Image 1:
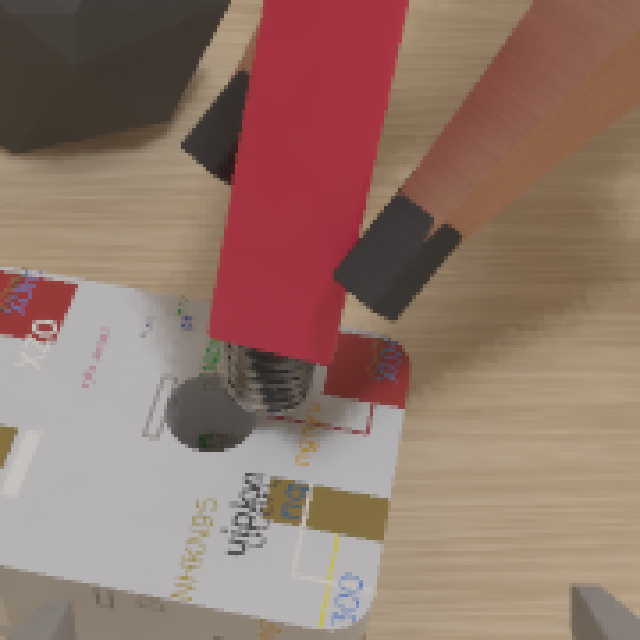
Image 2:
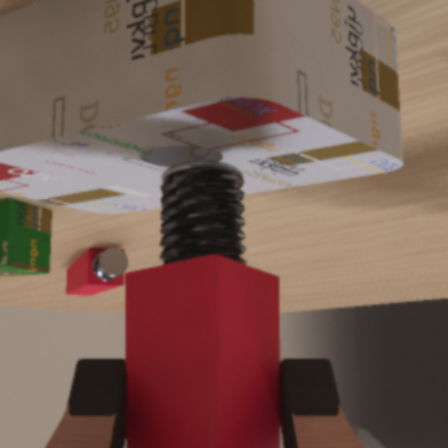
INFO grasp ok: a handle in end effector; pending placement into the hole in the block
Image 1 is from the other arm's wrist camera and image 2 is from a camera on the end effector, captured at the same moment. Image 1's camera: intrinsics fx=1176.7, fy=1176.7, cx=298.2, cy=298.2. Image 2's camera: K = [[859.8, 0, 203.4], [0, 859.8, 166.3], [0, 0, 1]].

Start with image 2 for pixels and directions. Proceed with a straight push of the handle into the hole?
Not yet. Tilt the handle's tail end 7° to the far side, pivoting on its leading end. Shift the handle 4.1 mm left and 8.9 mm to the far side. Then slide it straight in.
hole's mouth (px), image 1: (212, 412)
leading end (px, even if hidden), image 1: (266, 381)
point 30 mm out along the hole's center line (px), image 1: (210, 304)
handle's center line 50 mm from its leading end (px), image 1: (308, 161)
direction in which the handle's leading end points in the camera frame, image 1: [-0.14, 0.69, 0.71]
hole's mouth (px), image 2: (181, 157)
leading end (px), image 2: (202, 174)
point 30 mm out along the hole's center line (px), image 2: (180, 310)
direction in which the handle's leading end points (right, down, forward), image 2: [-0.01, -0.93, 0.36]
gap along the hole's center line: 5.7 mm
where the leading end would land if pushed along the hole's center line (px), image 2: (202, 145)
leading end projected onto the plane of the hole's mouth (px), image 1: (265, 400)
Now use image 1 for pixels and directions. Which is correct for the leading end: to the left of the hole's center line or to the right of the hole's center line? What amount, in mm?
right, 9.4 mm
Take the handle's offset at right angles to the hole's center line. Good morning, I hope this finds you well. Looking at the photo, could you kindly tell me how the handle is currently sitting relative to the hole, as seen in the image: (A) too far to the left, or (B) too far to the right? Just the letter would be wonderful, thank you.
B
